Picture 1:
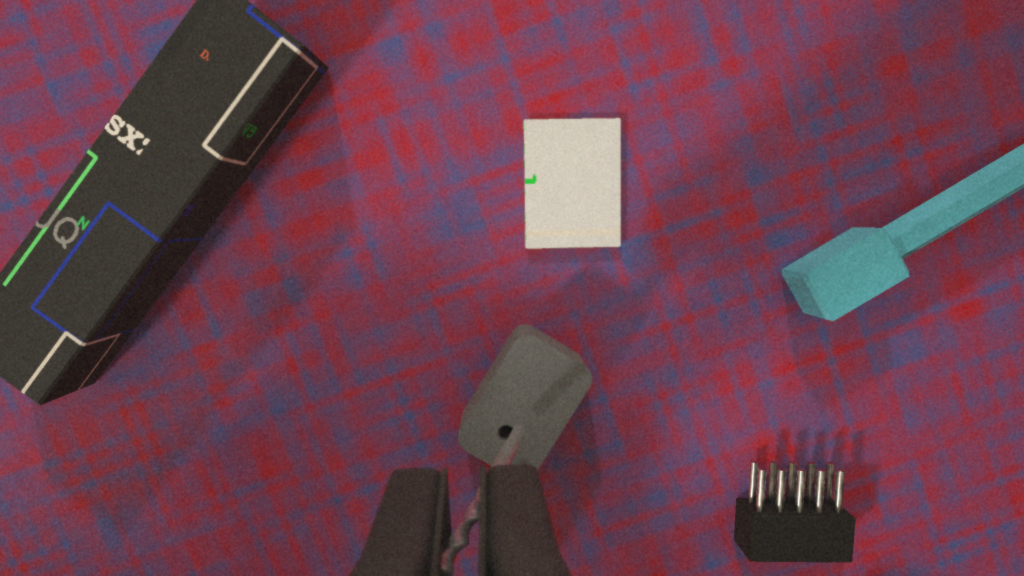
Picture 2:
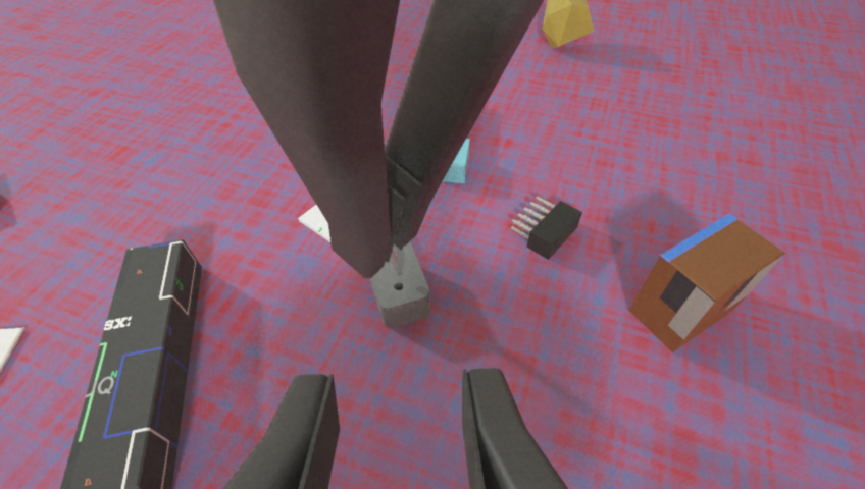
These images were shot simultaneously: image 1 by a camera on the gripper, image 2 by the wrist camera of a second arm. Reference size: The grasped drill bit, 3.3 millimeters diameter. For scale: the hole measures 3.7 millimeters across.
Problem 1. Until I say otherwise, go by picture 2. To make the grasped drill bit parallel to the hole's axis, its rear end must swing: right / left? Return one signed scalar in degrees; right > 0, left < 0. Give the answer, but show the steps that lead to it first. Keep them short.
Leading end at (399, 272)
10 mm back along its center line: (394, 262)
If it were straight, that would be at (397, 257)
The difference has a component of 3.5 px left
At about 2.59 px/mm, that's 3.5 / 2.59 = 1.4 mm
Its rear end leans asin(1.4 / 10) = 8° that way, so its leading end points right
=> +8
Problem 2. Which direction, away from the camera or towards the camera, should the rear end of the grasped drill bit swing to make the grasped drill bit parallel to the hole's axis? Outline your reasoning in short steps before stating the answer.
Leading end at (399, 272)
10 mm back along its center line: (394, 262)
If it were straight, that would be at (397, 257)
The difference has a component of 4.7 px towards the camera
At about 2.03 px/mm, that's 4.7 / 2.03 = 2.3 mm
Its rear end leans asin(2.3 / 10) = 13° that way, so its leading end points away from the camera
=> Away
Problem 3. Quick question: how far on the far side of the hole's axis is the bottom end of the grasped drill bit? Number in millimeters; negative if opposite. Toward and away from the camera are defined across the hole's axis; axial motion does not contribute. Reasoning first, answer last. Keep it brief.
Picture 2: leading end at (399, 272), hole at (399, 286)
Picture 1: leading end at (519, 431), hole at (506, 433)
Let g be the gap along the axis, d the offset away from picture 2's camera, and s the offset to the right in picture 2
s ≈ 1.0 mm
In picture 2 it looks 5.6 mm out along the axis: 0.57 g + 0.82 d = 5.6
In picture 1 it looks -0.2 mm out along the axis: 0.32 g - 0.69 d + 0.65 s = -0.2
Solving: g = 4.8 mm, d = 3.5 mm
=> +3.5
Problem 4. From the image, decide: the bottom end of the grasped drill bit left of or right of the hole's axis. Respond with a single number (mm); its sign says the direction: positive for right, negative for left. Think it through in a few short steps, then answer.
Leading end at (399, 272), hole at (399, 286)
Gap along the axis ≈ 4.8 mm
Pushed straight in, it lands at (400, 278)
Its miss has a component of 2.5 px right
Scale that way ≈ 2.44 px/mm
Offset = 2.5 / 2.44 = 1.0 mm
=> +1.0
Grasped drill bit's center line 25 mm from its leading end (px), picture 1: (491, 482)
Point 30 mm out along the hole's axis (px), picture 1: (508, 483)
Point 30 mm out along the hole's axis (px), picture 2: (392, 238)
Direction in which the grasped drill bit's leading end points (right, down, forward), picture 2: [0.12, 0.42, 0.90]
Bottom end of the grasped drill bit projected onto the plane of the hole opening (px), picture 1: (519, 424)
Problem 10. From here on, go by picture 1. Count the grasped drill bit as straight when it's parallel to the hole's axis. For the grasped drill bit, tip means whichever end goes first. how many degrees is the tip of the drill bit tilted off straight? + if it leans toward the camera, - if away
+4°
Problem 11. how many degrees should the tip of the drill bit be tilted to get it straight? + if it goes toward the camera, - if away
-4°
